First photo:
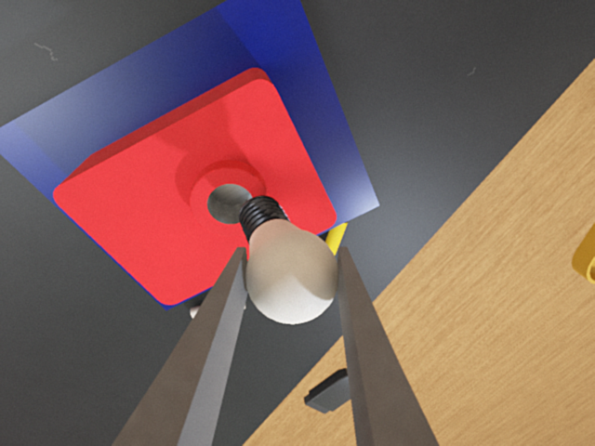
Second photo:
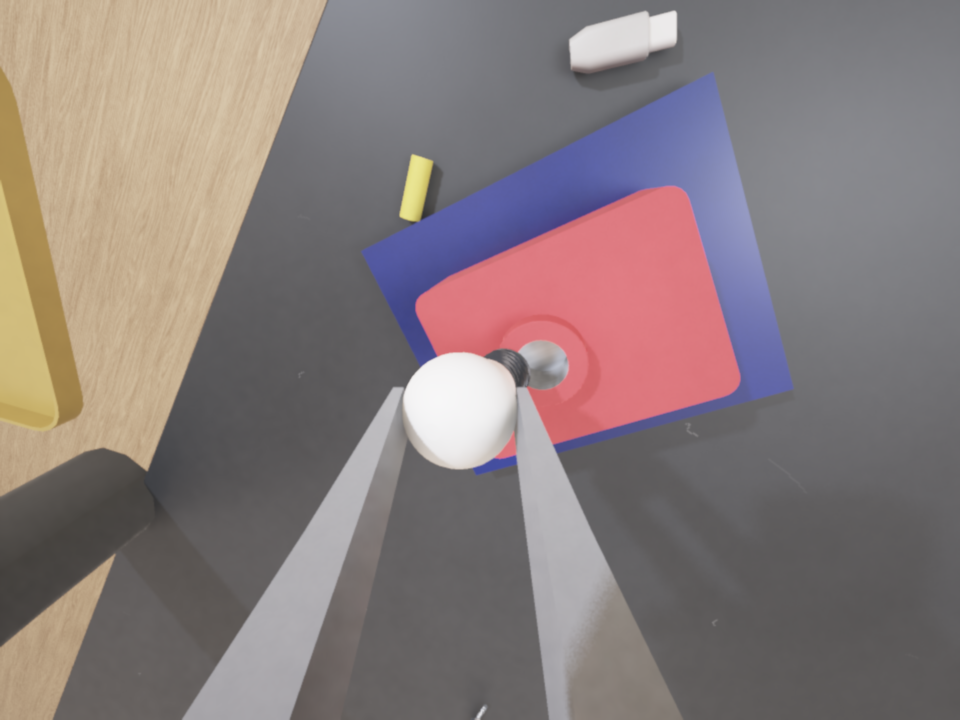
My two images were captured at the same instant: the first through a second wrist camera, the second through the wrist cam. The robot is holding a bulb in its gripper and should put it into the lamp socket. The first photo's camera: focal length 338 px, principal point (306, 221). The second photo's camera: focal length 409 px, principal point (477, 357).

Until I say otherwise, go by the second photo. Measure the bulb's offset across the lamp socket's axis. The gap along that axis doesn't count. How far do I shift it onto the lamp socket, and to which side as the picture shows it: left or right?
11 mm to the right

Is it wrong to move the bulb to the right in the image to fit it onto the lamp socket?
No

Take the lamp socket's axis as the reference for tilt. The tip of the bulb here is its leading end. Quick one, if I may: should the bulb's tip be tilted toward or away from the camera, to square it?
Toward

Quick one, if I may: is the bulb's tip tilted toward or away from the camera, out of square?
Away

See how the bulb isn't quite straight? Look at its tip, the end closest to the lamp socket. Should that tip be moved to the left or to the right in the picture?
Left

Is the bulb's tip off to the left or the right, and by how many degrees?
The right, 13°

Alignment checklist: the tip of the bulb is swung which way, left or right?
right
